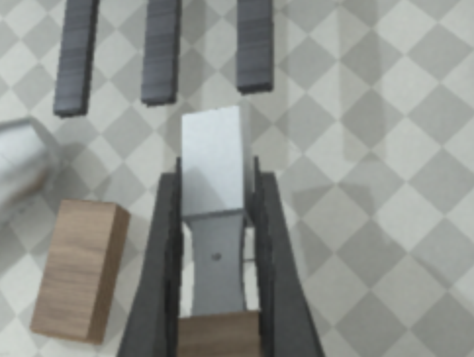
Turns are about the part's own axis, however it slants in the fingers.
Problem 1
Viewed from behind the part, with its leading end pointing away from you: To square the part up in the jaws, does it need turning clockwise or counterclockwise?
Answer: clockwise
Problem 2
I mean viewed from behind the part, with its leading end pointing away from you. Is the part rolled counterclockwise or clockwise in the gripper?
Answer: counterclockwise
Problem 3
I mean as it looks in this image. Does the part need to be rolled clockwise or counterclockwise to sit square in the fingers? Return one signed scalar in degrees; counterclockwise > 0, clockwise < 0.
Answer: -15.3
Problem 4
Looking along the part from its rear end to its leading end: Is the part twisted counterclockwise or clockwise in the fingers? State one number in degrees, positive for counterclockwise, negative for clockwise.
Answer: 15.3
